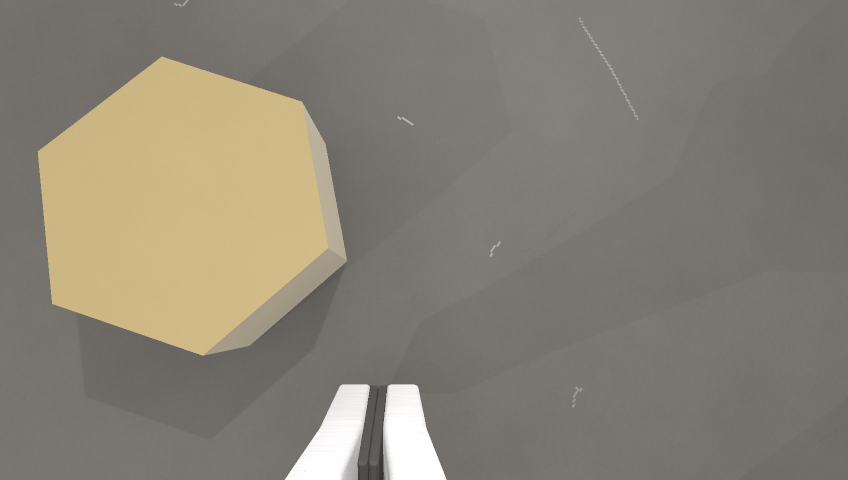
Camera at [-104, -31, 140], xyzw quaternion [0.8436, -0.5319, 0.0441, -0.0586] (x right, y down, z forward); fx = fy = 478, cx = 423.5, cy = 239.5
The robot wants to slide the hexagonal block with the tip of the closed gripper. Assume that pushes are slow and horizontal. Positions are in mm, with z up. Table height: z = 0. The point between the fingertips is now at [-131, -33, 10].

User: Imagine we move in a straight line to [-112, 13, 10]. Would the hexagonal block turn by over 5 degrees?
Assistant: No.
